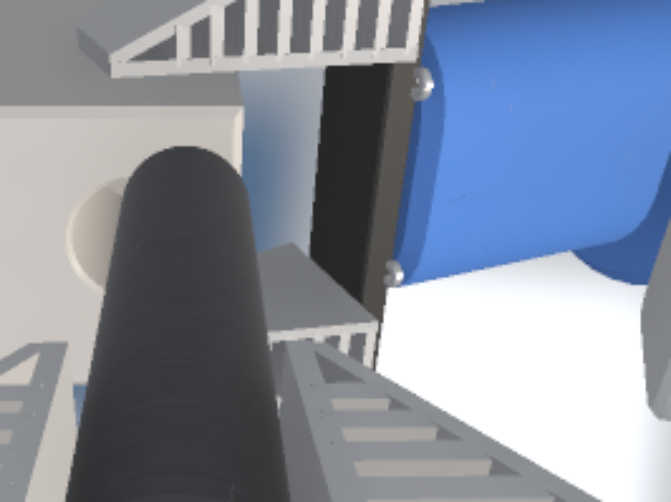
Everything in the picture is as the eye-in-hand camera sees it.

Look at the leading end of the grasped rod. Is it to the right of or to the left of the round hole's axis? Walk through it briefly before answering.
Tip at (185, 207), round hole at (134, 243)
Gap along the axis ≈ 0.9 mm
Pushed straight in, it lands at (185, 205)
Its miss has a component of 50.3 px to the right
Scale that way ≈ 6.89 px/mm
Offset = 50.3 / 6.89 = 7.3 mm
So: Right
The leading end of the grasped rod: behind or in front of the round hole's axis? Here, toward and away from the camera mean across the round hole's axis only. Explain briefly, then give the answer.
Tip at (185, 207), round hole at (134, 243)
Gap along the axis ≈ 0.9 mm
Pushed straight in, it lands at (185, 205)
Its miss has a component of 39.9 px toward the viewer
Scale that way ≈ 6.43 px/mm
Offset = 39.9 / 6.43 = 6.2 mm
So: In front
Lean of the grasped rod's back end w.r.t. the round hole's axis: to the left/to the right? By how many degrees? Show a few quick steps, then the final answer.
Tip at (185, 207)
50 mm back along its center line: (181, 376)
If it were straight, that would be at (191, 413)
The difference has a component of 11.3 px to the left
At about 9.85 px/mm, that's 11.3 / 9.85 = 1.1 mm
Its back end leans asin(1.1 / 50) = 1° that way, so its tip points to the right
So: 1 deg left
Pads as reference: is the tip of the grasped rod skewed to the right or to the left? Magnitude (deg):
1 deg right
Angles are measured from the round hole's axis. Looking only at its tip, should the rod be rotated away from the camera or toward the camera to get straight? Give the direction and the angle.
Toward the camera, 5°
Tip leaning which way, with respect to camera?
Away from the camera.
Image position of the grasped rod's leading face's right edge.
(240, 210)
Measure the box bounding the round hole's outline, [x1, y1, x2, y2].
[71, 183, 197, 298]
